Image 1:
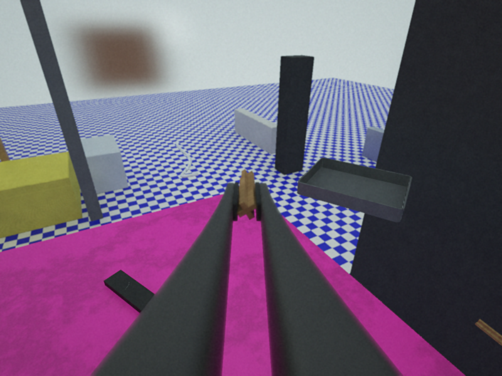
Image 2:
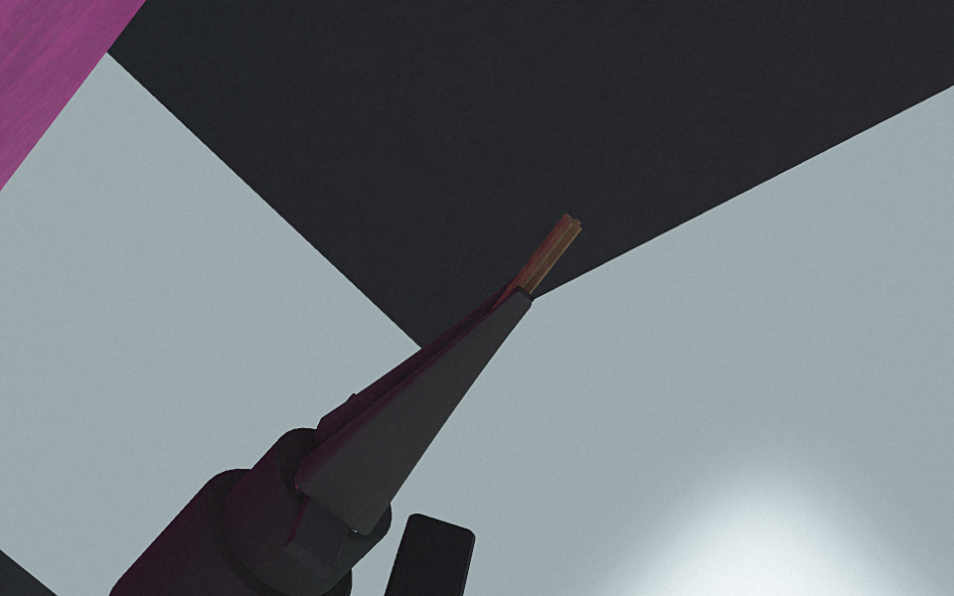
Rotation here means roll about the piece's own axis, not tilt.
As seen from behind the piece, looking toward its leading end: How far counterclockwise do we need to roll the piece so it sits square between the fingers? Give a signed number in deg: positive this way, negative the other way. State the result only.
-31

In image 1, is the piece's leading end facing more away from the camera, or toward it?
Away

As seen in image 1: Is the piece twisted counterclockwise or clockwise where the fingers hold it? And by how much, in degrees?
31° counterclockwise

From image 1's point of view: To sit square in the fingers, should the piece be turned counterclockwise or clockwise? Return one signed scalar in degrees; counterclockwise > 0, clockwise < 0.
-31
